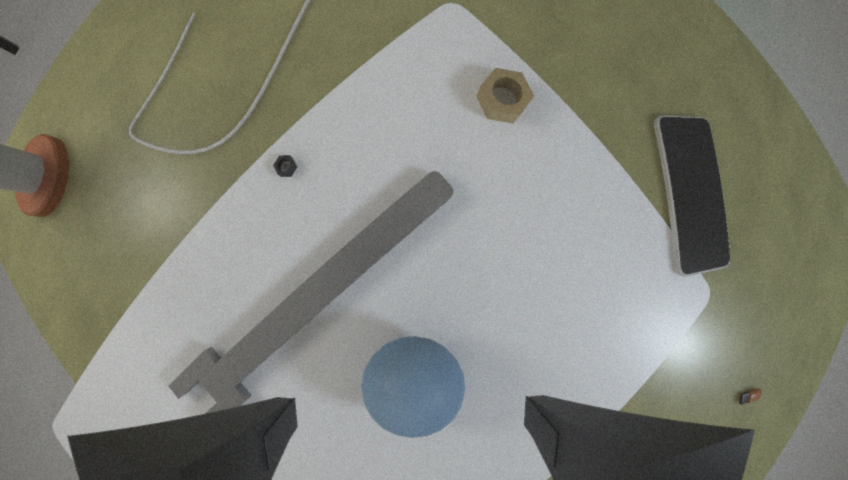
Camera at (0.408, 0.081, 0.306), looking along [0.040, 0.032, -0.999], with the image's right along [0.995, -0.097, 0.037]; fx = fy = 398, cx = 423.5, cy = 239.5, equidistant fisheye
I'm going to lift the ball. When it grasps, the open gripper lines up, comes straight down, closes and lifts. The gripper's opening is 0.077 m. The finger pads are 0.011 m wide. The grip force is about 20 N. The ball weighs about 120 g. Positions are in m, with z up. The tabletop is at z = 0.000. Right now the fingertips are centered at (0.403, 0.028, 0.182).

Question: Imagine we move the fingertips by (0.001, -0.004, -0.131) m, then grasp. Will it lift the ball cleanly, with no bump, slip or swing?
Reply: No

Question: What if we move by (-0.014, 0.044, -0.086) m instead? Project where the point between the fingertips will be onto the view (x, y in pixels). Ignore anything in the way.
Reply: (376, 275)

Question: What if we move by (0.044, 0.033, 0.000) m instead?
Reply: (536, 305)
